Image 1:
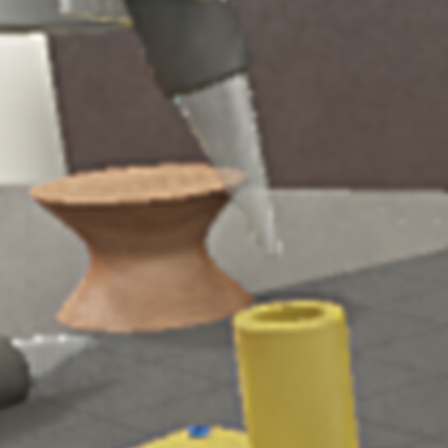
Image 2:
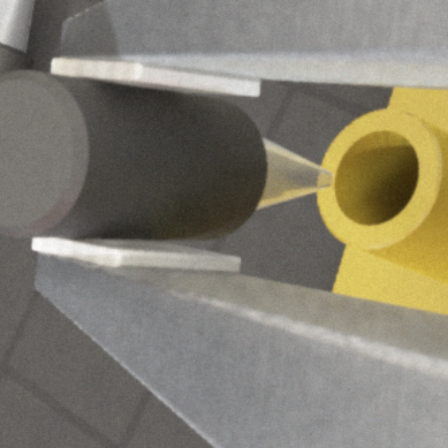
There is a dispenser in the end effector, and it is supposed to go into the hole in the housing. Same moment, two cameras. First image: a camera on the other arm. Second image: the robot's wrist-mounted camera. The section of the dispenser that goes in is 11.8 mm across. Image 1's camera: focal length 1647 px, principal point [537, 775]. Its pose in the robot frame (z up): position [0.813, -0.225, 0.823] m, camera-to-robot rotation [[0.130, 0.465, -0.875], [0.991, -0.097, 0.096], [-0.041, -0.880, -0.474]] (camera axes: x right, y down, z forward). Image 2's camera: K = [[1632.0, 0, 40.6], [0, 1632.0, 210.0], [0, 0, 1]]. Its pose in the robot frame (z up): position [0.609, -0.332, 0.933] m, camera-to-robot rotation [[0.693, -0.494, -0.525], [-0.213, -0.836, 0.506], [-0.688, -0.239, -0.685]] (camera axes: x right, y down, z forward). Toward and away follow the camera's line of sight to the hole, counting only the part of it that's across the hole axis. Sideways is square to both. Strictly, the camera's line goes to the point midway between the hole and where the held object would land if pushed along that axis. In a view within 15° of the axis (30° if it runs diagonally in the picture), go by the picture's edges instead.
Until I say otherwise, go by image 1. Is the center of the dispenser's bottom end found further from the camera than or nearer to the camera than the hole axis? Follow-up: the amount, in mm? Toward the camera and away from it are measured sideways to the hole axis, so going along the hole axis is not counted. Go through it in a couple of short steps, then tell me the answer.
Image 1: tip at [273, 255], hole at [288, 314]
Image 2: tip at [324, 179], hole at [376, 177]
Let g be the gap along the axis, d the offset away from image 1's camera, and s the offset to the right in image 1
s ≈ -1.5 mm
In image 1 it looks 9.4 mm out along the axis: 0.98 g + 0.21 d = 9.4
In image 2 it looks 2.8 mm across the axis (down is positive): 0.81 d - 0.59 s = 2.8
Solving: g = 9.1 mm, d = 2.4 mm
Answer: Further, 2.4 mm
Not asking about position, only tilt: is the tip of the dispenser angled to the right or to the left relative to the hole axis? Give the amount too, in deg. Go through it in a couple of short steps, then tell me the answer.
Tip at [273, 255]
30 mm back along its center line: [202, 67]
If it were straight, that would be at [251, 57]
The difference has a component of 49.4 px to the left
At about 6.45 px/mm, that's 49.4 / 6.45 = 7.7 mm
Its back end leans asin(7.7 / 30) = 15° that way, so its tip points to the right
Answer: Right, 15°
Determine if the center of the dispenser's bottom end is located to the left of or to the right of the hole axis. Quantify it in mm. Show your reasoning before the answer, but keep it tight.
Tip at [273, 255], hole at [288, 314]
Gap along the axis ≈ 9.1 mm
Pushed straight in, it lands at [279, 311]
Its miss has a component of 8.8 px to the left
Scale that way ≈ 6.01 px/mm
Offset = 8.8 / 6.01 = 1.5 mm
Answer: Left, 1.5 mm
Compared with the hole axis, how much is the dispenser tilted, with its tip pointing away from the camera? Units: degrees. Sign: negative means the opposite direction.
0
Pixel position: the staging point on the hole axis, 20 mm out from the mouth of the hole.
[275, 187]
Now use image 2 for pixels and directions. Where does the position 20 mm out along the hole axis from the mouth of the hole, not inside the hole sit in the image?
[284, 135]
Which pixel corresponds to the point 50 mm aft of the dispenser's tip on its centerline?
[92, 159]
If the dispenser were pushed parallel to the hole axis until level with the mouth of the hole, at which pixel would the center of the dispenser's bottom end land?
[365, 197]
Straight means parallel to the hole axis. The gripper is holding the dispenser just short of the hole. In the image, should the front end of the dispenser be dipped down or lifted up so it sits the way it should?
down
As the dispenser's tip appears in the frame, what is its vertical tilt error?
Tip tilted up
